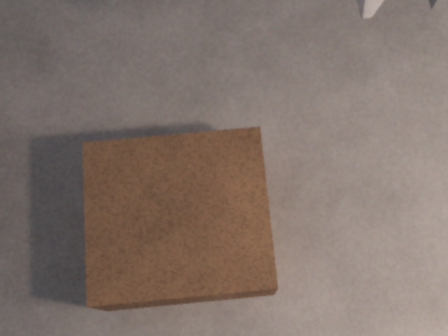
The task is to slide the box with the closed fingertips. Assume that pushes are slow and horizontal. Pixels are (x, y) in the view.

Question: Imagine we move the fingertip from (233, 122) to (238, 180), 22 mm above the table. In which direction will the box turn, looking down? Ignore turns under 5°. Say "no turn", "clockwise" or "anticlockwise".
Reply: clockwise

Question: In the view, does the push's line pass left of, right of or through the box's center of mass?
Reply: Right of it

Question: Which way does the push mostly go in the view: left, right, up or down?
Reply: down
